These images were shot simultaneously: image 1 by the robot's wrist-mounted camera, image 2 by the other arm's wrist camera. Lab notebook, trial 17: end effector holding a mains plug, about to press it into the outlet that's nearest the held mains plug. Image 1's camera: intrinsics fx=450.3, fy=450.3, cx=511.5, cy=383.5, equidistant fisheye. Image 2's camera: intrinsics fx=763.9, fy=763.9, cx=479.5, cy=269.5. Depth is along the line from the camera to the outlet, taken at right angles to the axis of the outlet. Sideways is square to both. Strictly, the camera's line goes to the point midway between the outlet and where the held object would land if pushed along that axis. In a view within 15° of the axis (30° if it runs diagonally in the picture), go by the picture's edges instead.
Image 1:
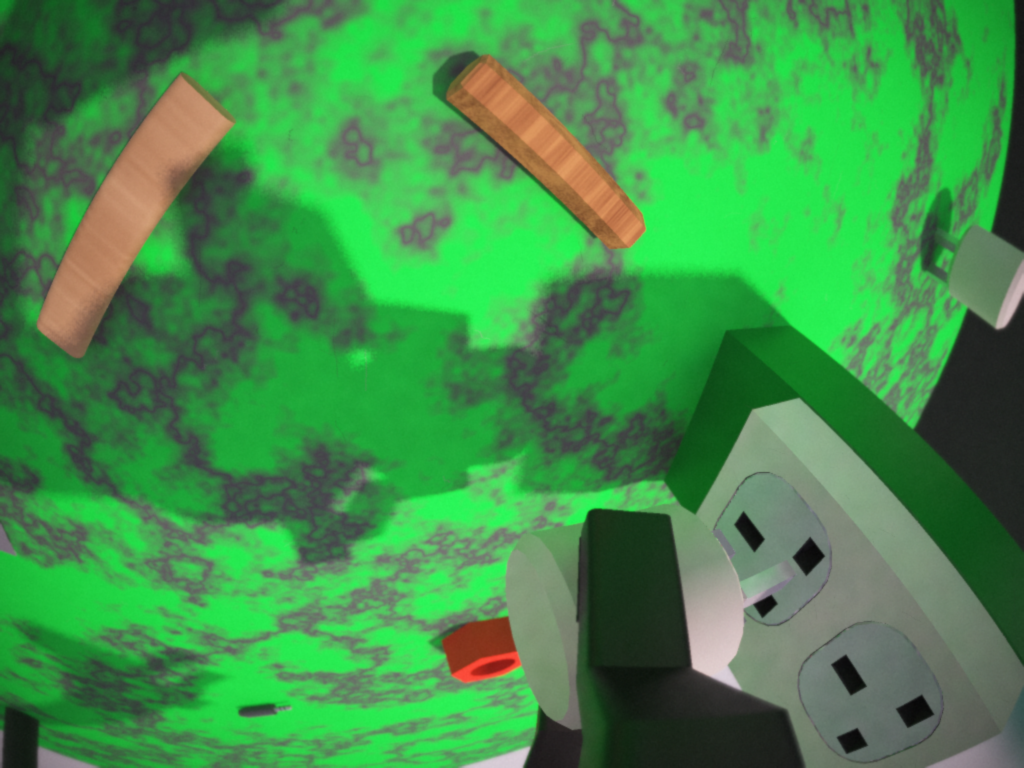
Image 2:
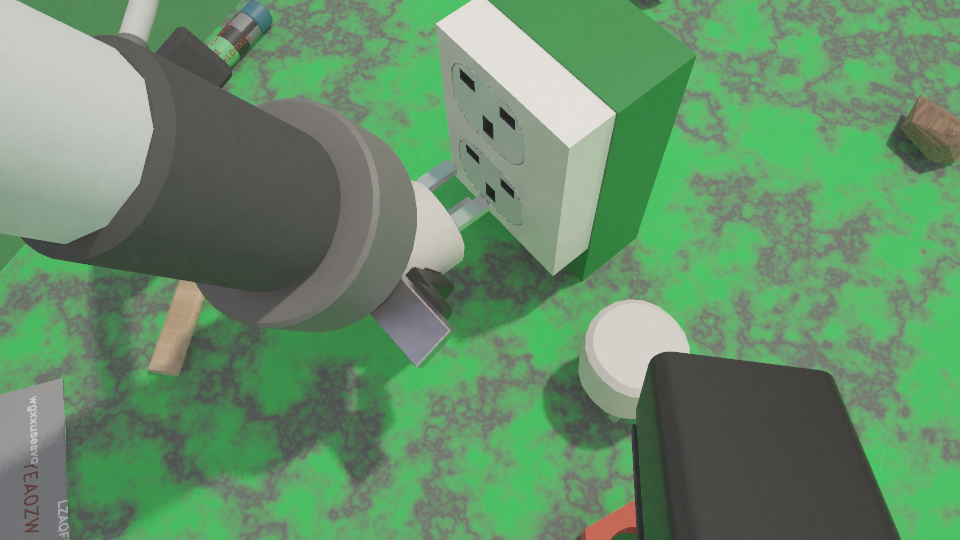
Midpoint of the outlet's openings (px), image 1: [764, 553]
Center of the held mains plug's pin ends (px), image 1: [740, 568]
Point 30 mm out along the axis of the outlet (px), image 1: [674, 595]
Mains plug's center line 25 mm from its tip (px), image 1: [657, 600]
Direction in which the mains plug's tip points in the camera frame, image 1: [0.95, -0.07, 0.30]
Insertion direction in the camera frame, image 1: [0.95, -0.12, 0.30]
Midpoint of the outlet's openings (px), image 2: [490, 183]
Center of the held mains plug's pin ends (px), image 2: [470, 195]
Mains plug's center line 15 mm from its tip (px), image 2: [442, 215]
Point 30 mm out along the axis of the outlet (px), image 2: [434, 224]
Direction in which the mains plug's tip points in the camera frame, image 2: [0.79, -0.58, 0.21]
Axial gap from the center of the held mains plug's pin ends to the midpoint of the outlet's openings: 10 mm
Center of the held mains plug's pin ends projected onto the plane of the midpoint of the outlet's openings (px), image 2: [489, 181]
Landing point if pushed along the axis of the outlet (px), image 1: [767, 554]

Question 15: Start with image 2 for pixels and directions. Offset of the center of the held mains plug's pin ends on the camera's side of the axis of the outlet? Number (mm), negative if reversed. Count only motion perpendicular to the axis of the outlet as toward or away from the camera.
0

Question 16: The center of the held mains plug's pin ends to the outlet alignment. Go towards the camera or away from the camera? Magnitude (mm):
0 mm

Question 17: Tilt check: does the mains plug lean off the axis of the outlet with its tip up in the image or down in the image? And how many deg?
1° down

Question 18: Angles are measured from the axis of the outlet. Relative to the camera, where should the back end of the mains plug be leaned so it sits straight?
Toward the camera

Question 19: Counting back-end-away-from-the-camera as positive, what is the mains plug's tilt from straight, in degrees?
3 degrees

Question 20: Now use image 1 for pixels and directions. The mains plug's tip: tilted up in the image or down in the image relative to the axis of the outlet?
Down

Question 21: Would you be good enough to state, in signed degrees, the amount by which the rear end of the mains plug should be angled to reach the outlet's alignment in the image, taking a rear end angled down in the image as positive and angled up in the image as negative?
+3°
